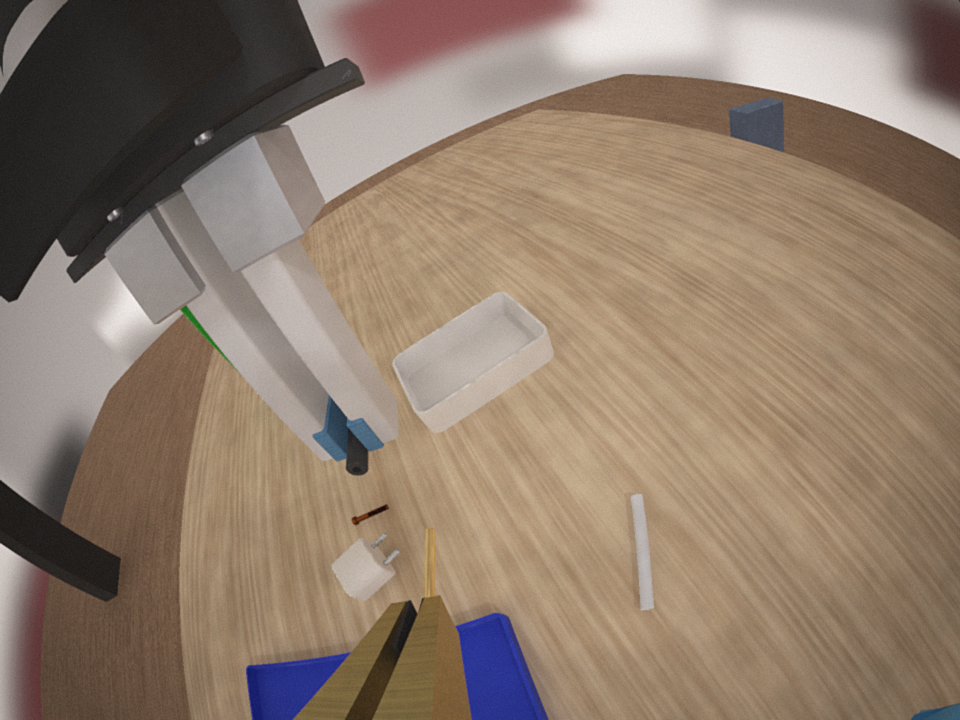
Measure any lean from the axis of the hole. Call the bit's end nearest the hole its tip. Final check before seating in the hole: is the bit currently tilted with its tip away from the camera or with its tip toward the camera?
It is tilted with its tip 3° toward the camera.

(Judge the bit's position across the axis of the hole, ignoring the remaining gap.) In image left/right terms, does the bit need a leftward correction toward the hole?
Yes

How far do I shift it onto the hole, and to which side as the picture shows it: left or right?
24 mm to the left

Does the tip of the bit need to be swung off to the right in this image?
No.

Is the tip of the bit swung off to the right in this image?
Yes.

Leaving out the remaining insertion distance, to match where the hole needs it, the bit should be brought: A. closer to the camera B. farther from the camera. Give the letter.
B

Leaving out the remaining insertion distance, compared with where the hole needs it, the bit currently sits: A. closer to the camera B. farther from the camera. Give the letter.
A
